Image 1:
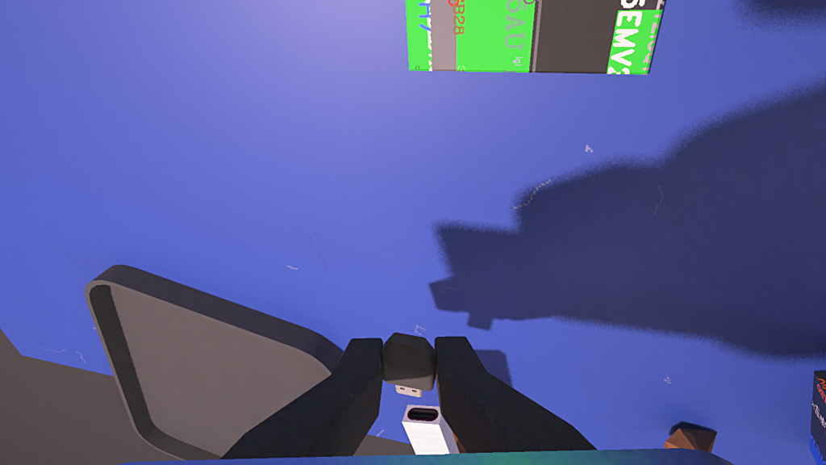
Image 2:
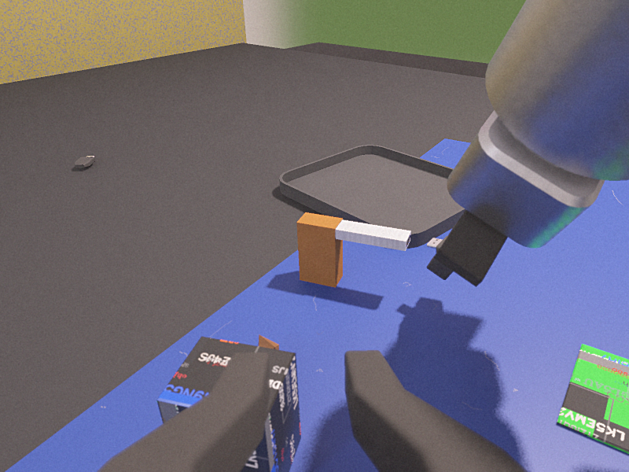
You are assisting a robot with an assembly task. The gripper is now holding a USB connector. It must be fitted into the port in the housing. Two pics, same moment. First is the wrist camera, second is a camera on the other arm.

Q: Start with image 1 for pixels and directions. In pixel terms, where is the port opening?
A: (422, 414)

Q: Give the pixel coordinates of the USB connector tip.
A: (409, 391)

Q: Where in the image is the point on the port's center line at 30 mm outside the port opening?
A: (396, 346)

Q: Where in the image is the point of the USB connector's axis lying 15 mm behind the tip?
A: (409, 364)

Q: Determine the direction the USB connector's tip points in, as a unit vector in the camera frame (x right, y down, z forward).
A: [0.00, 0.75, 0.66]

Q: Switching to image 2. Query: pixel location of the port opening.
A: (408, 240)

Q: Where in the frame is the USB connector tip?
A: (430, 242)

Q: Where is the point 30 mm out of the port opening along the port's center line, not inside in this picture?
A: (462, 250)

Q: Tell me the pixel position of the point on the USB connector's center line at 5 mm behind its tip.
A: (438, 244)

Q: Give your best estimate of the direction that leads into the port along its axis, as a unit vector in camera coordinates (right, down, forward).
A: [-0.93, -0.16, 0.34]

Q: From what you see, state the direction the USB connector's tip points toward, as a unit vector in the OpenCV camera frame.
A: [-0.76, -0.19, 0.62]

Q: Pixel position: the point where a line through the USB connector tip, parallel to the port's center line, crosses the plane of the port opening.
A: (408, 238)

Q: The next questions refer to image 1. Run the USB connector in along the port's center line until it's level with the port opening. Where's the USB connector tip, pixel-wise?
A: (419, 417)

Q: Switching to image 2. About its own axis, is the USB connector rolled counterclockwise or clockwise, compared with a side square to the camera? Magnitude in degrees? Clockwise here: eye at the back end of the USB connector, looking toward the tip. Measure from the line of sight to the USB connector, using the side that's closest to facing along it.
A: Hard to tell from this view: somewhere between 21 degrees counterclockwise and 52 degrees counterclockwise. A closer look or another angle would help.

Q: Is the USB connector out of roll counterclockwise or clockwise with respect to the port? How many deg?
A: counterclockwise, 2 degrees

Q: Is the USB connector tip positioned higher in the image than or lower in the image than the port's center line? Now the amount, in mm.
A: higher, 1.3 mm

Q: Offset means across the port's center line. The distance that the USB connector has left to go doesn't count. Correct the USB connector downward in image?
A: Yes

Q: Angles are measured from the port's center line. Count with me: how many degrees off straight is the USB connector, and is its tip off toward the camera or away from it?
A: 18 degrees, away from the camera.

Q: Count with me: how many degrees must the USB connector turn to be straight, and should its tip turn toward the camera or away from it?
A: 18 degrees, toward the camera.

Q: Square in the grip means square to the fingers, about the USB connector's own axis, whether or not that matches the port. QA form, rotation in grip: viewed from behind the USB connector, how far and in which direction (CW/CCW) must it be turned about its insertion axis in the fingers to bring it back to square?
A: 13° CCW

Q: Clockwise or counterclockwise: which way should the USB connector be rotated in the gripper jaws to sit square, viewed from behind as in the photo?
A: Counterclockwise

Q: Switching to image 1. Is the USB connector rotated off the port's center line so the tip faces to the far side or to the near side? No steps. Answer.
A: far side

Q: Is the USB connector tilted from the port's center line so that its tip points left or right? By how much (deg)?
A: left, 10 degrees

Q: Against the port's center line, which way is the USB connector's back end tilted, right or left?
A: right

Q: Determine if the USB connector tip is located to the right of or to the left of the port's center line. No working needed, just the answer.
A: left

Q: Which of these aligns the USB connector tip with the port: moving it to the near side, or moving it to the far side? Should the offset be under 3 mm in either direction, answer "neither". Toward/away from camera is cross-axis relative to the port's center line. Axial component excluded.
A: neither

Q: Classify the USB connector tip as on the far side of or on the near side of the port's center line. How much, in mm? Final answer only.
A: near side, 0.5 mm
